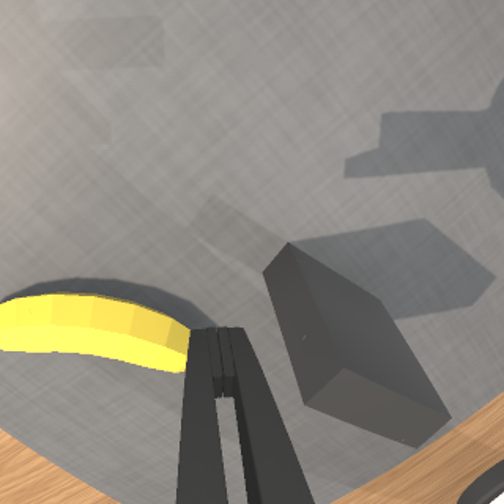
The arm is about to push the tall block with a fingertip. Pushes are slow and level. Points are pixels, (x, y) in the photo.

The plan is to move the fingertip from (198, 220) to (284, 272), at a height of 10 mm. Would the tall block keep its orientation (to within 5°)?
Yes.
